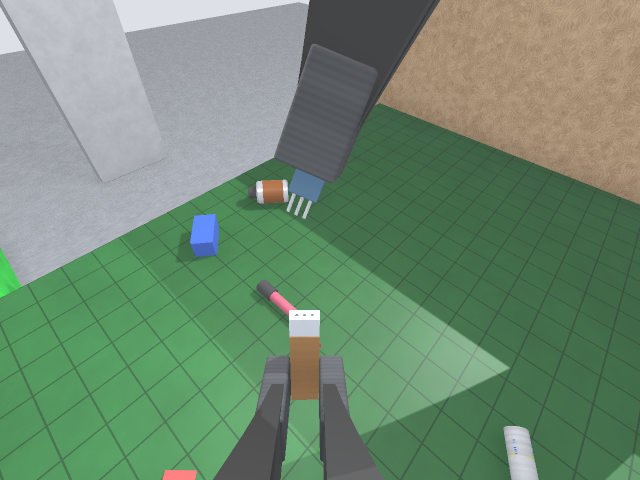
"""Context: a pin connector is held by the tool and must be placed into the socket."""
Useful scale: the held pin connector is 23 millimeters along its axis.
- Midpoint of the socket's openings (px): (304, 314)
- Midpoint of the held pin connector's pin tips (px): (295, 214)
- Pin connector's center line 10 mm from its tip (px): (308, 183)
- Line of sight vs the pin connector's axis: 72 degrees
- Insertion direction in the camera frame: [-0.01, 0.93, 0.38]
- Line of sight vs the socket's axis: 54 degrees
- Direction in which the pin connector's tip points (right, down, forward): [-0.37, 0.87, 0.34]
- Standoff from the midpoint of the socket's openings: 35 mm
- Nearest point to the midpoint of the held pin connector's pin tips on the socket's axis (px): (303, 214)
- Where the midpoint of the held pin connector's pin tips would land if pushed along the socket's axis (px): (297, 314)
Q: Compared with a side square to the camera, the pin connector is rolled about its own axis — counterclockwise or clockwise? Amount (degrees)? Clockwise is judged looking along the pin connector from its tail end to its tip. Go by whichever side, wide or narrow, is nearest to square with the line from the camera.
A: Clockwise, 7 degrees
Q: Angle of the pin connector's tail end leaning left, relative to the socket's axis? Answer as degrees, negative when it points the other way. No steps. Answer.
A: -21
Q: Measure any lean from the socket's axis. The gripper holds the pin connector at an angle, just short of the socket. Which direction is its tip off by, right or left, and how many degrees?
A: Left, 21 degrees
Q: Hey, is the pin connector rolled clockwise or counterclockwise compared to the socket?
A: Clockwise
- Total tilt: 21 degrees
